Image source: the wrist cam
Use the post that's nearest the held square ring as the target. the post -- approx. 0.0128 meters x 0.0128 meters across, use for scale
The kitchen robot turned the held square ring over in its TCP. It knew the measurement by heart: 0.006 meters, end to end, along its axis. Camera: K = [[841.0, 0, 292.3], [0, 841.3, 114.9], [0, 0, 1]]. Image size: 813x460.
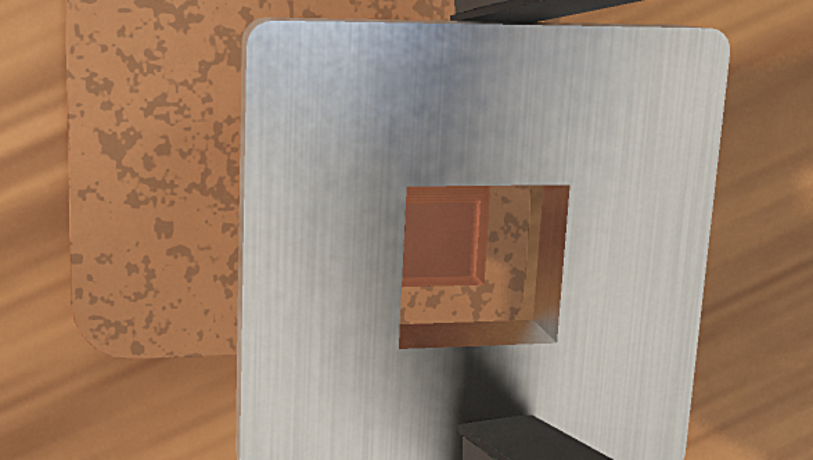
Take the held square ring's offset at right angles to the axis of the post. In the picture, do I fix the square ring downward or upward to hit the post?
Fix it downward in the picture.

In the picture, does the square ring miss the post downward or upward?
It misses upward in the picture.

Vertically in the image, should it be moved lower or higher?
Lower
